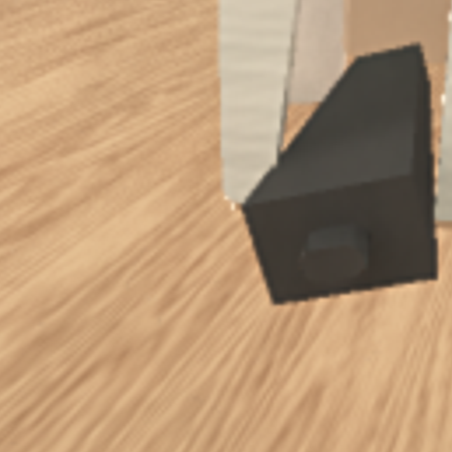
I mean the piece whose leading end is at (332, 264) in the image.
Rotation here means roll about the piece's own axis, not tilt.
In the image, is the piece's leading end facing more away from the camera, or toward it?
Toward
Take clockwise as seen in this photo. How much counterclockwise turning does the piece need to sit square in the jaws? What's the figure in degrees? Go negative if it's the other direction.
-18
